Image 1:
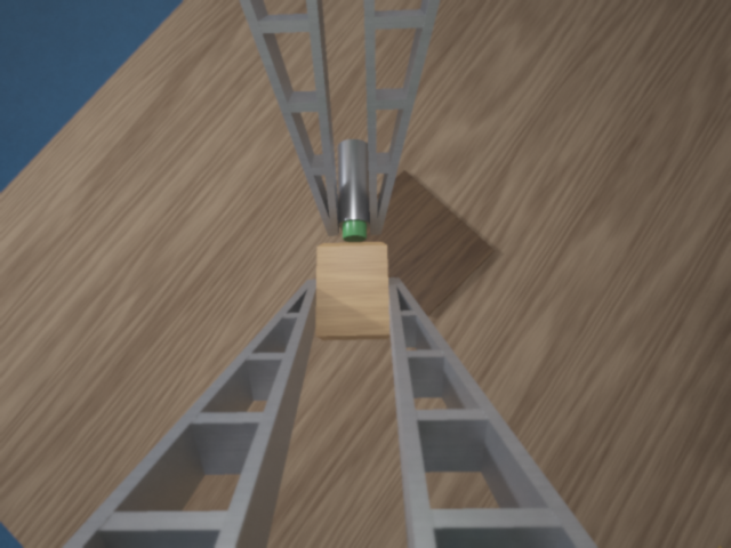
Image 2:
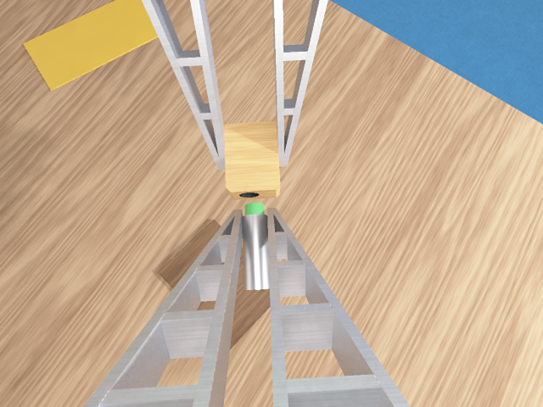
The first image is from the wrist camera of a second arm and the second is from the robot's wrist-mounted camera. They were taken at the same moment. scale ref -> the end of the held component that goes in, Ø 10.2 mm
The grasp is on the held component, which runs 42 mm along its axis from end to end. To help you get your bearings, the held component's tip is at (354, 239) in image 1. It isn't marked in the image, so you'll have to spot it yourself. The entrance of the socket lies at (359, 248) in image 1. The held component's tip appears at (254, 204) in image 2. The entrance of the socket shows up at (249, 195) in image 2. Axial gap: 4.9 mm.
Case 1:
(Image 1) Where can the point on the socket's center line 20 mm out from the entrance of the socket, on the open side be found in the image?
(359, 203)
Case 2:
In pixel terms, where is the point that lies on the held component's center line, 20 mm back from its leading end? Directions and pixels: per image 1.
(354, 195)
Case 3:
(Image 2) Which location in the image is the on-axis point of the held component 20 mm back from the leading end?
(256, 243)
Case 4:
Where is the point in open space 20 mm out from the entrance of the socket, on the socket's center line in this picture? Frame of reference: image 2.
(250, 233)
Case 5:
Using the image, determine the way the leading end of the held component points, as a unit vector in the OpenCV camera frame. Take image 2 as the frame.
[-0.06, -0.97, 0.22]
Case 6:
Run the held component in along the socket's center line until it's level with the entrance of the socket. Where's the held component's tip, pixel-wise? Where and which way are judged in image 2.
(254, 195)
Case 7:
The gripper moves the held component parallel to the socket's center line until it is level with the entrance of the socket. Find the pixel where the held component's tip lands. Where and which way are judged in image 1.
(354, 250)
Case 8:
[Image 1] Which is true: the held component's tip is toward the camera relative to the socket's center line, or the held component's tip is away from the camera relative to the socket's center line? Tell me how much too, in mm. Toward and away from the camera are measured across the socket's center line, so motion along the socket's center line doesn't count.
Away, 2 mm
